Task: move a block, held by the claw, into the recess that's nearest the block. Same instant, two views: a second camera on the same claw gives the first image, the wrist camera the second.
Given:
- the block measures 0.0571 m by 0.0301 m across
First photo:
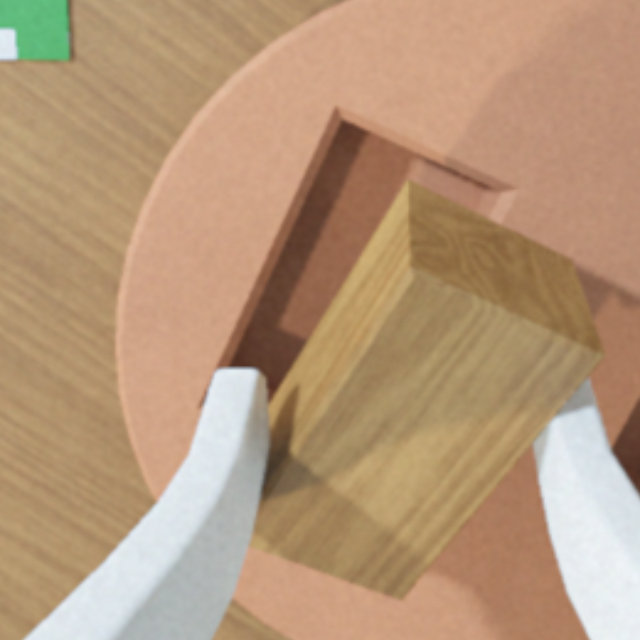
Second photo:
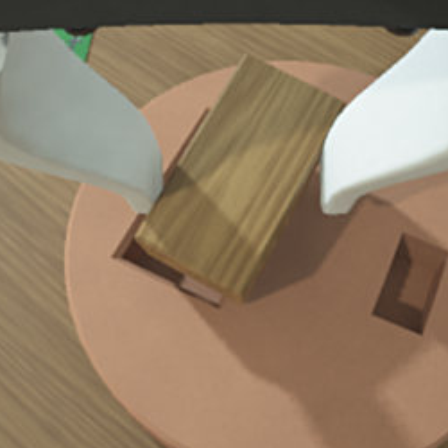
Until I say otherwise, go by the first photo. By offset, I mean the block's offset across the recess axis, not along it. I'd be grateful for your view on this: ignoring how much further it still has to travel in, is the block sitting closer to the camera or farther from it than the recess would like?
farther
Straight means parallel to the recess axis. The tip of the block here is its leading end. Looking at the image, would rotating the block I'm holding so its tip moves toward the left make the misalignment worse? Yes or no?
No
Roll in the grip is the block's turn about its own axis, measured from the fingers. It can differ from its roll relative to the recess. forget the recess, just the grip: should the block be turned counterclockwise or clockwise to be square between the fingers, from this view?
counterclockwise
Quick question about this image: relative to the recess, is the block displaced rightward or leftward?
It's displaced rightward.
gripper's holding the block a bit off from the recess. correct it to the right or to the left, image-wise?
to the left
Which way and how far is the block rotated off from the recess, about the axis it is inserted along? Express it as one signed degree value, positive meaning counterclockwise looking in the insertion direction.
-3°
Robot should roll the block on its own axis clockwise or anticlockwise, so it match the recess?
anticlockwise
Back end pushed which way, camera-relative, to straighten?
Toward the camera.
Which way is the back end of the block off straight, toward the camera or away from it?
Away from the camera, by 16°.
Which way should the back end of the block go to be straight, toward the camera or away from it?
Toward the camera, by 16°.
